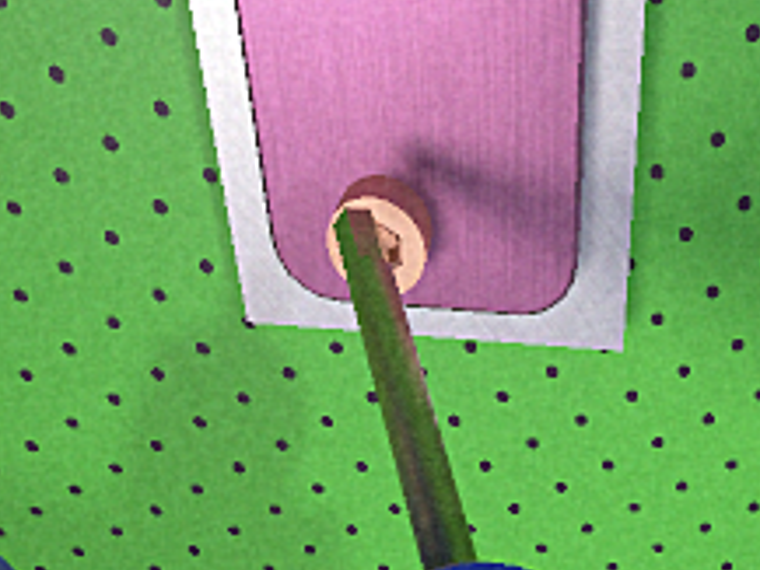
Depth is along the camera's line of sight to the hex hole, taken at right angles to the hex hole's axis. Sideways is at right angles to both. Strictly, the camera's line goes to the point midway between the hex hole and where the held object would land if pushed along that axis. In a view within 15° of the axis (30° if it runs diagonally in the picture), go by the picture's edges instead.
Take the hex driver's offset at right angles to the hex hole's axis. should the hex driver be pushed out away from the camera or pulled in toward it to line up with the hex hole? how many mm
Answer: pushed out away from the camera, 7 mm

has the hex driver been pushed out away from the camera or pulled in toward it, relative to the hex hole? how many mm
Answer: pulled in toward the camera, 7 mm

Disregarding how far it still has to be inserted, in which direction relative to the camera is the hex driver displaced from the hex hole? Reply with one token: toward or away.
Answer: toward

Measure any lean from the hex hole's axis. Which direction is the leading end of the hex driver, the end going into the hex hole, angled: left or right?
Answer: left

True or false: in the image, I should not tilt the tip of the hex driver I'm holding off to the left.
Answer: True

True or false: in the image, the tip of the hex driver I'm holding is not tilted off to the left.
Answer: False

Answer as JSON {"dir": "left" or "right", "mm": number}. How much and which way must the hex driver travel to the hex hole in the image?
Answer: {"dir": "right", "mm": 3}

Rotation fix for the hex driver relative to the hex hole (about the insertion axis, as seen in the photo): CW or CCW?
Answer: CW

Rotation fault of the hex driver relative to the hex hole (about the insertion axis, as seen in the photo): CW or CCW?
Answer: CCW

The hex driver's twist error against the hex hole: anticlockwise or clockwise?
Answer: The twist error is anticlockwise.

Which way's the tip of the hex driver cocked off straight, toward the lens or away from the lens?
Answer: Toward
